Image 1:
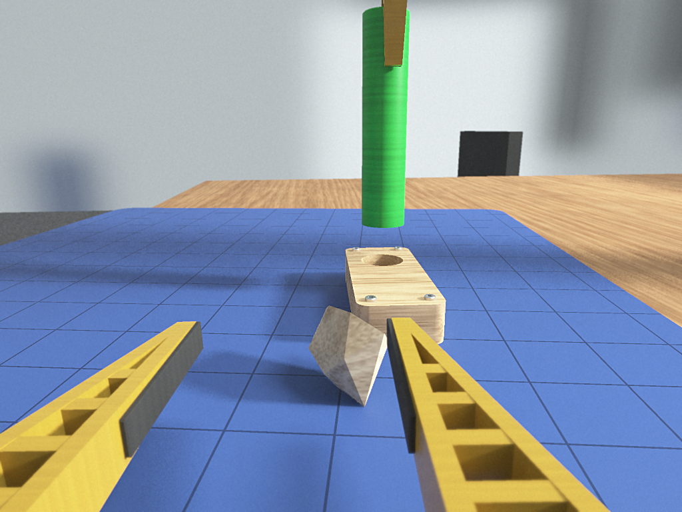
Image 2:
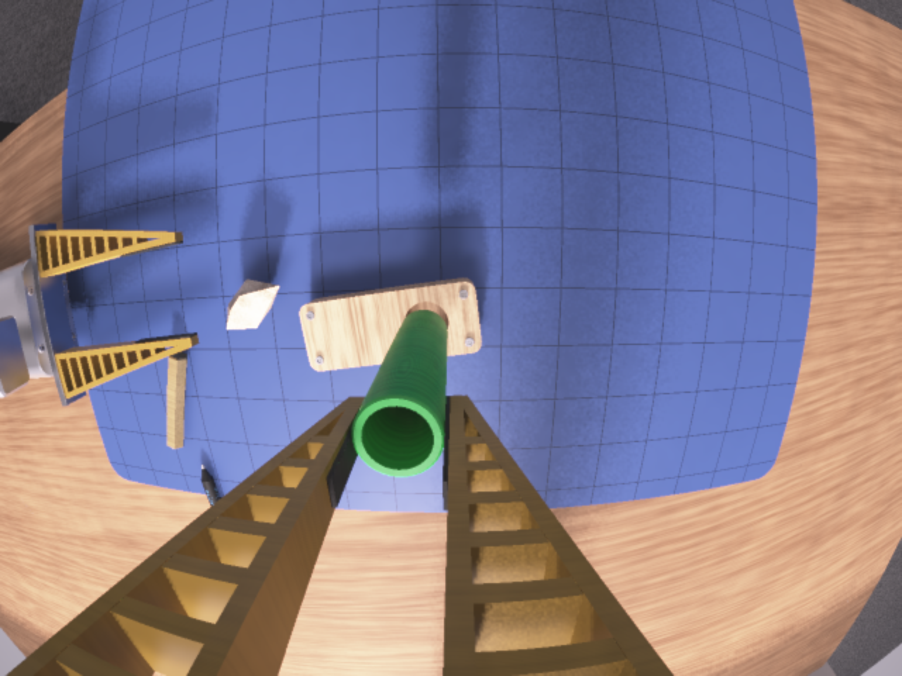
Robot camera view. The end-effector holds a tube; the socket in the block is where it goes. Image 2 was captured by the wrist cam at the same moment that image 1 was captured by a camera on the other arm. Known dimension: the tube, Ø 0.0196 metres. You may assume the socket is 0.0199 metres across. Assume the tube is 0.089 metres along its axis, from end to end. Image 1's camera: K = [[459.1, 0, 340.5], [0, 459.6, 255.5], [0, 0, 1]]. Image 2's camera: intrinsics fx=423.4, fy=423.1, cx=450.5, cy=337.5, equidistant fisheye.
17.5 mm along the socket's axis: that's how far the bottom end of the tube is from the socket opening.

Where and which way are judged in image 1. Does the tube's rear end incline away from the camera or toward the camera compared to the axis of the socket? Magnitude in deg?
0°

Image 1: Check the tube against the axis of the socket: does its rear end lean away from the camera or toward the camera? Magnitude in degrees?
0°

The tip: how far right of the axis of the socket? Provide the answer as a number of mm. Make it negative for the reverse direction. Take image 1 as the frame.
0.0

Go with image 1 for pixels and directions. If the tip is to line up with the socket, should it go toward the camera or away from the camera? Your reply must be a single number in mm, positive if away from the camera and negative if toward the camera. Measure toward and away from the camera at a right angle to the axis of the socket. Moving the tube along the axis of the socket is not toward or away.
-0.1
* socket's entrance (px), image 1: (382, 259)
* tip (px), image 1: (382, 223)
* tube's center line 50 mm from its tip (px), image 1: (384, 110)
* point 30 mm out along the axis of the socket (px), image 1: (383, 196)
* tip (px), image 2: (423, 333)
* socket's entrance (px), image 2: (426, 323)
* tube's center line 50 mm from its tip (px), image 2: (413, 375)
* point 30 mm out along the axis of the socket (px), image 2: (421, 341)
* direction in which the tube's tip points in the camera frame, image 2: [0.00, -0.26, 0.97]
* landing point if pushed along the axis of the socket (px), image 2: (426, 323)
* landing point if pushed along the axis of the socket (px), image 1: (382, 259)
